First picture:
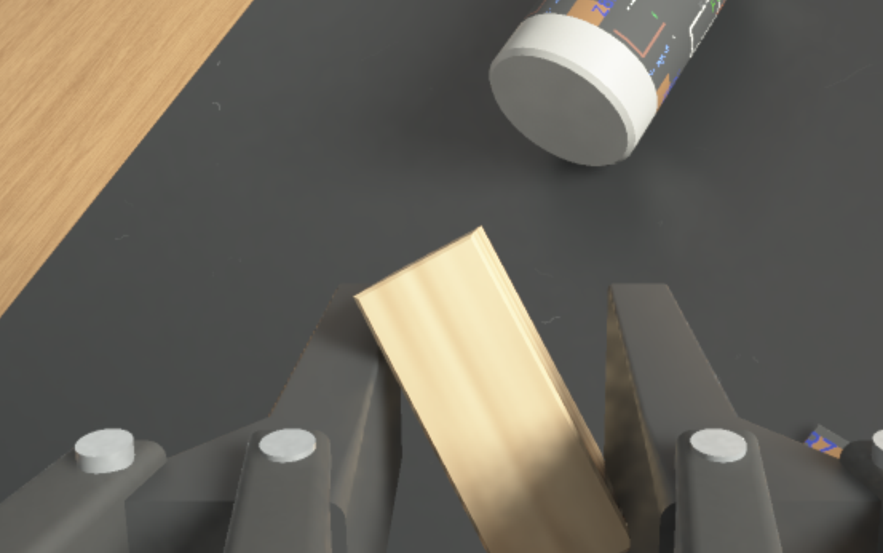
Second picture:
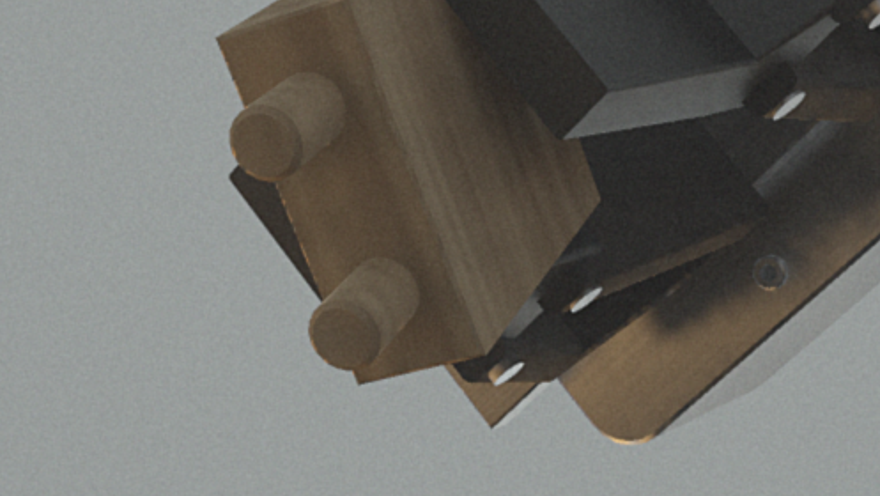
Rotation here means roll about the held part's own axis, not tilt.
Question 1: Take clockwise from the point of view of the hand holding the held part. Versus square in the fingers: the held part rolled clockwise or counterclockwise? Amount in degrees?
28° counterclockwise
